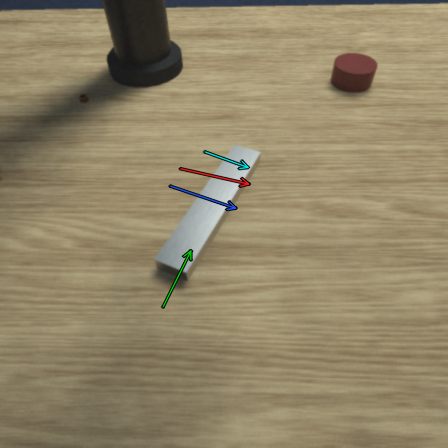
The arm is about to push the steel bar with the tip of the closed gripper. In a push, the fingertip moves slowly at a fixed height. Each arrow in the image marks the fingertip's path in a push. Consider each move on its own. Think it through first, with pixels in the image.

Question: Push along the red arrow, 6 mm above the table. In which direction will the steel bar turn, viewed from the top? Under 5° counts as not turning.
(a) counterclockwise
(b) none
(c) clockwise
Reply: Center of mass: [214, 204]
Path: [180, 168] to [248, 184]
Looking along the push, its line passes 31 mm left of the center of mass.
Pushing on the left turns it clockwise.
Answer: c

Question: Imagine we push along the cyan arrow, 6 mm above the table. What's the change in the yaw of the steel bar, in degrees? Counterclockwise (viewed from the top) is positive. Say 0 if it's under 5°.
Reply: Center of mass: [214, 204]
Path: [204, 151] to [248, 167]
Looking along the push, its line passes 52 mm left of the center of mass.
Pushing on the left turns it clockwise.
Answer: -18
